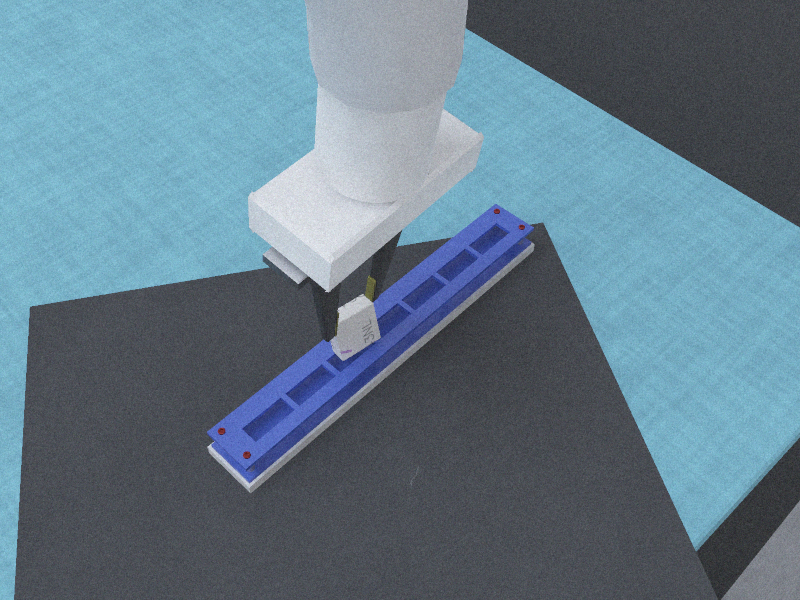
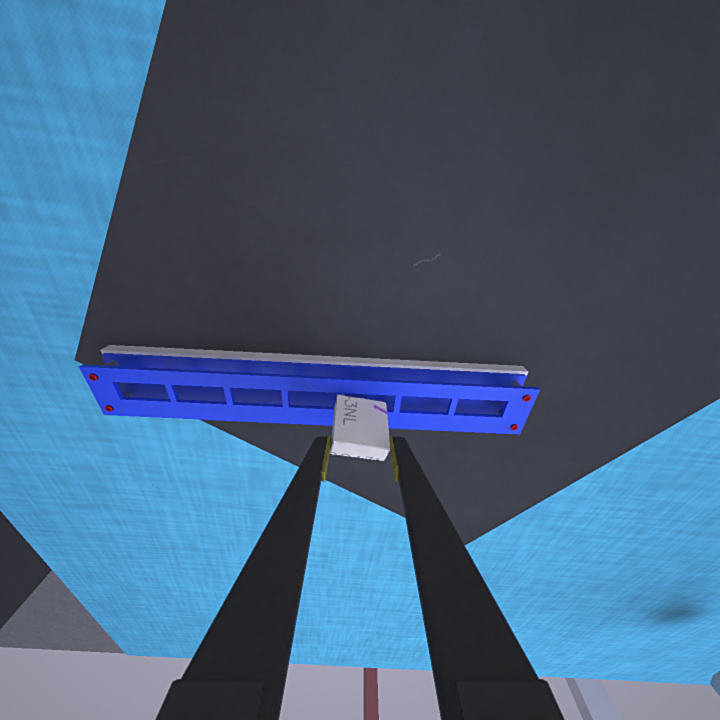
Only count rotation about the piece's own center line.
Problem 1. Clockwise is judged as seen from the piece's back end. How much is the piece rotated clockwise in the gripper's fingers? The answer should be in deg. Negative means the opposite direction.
+13
